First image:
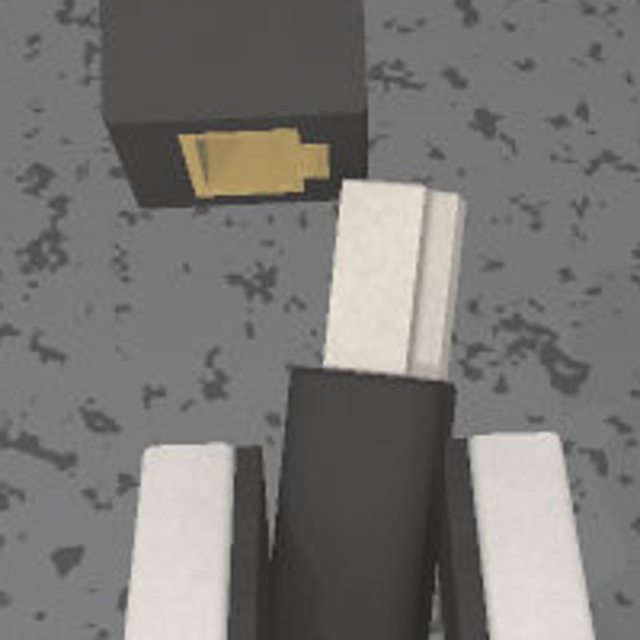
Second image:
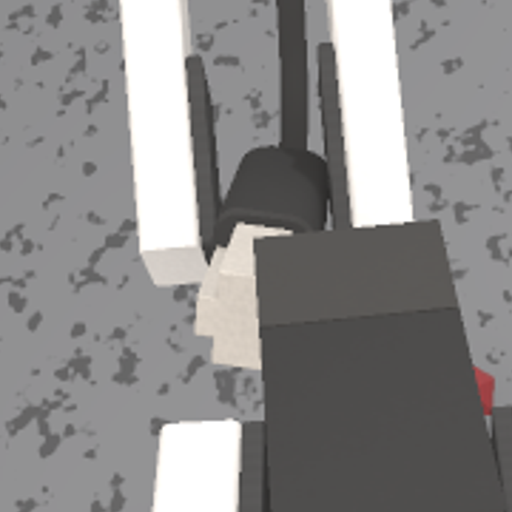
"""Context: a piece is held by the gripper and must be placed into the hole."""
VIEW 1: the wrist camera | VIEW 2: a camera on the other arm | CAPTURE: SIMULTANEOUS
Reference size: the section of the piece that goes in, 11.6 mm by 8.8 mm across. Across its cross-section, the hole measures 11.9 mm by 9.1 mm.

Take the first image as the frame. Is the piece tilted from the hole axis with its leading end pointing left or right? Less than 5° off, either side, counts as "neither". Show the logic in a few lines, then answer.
Leading end at (396, 190)
30 mm back along its center line: (357, 554)
If it were straight, that would be at (412, 555)
The difference has a component of 52.9 px left
At about 12.28 px/mm, that's 52.9 / 12.28 = 4.3 mm
Its rear end leans asin(4.3 / 30) = 8° that way, so its leading end points right
Final answer: right
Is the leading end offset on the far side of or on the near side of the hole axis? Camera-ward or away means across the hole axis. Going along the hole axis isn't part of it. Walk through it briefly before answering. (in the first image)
The first image: leading end at (396, 190), hole at (244, 164)
The second image: leading end at (243, 322), hole at (351, 304)
Let g be the gap along the axis, d the offset away from the first image's camera, and s the offset to the right in the first image
s ≈ 12.2 mm
In the first image it looks 2.4 mm out along the axis: 0.94 g + 0.34 d - 0.02 s = 2.4
In the second image it looks -0.2 mm out along the axis: 0.59 g - 0.8 d + 0.04 s = -0.2
Solving: g = 2.0 mm, d = 2.3 mm
Final answer: far side
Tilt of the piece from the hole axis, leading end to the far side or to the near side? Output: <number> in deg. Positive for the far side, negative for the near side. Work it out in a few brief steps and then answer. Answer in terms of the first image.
If it were straight, the piece would be seen about 71° from end-on
It's seen about 84° from end-on
Its rear end leans 84 - 71 = 13° to the far side, so its leading end points to the near side
Final answer: -13
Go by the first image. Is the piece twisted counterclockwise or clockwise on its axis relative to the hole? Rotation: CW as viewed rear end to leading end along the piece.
counterclockwise
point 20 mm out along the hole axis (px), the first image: (252, 408)
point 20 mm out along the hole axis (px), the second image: (336, 206)
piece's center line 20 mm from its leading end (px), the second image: (265, 255)
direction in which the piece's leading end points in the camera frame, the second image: [-0.10, 0.53, -0.84]
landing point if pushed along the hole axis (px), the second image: (244, 332)
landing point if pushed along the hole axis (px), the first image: (395, 168)
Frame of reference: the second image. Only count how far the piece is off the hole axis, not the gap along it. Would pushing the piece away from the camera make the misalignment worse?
Yes
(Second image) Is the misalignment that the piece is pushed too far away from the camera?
Yes
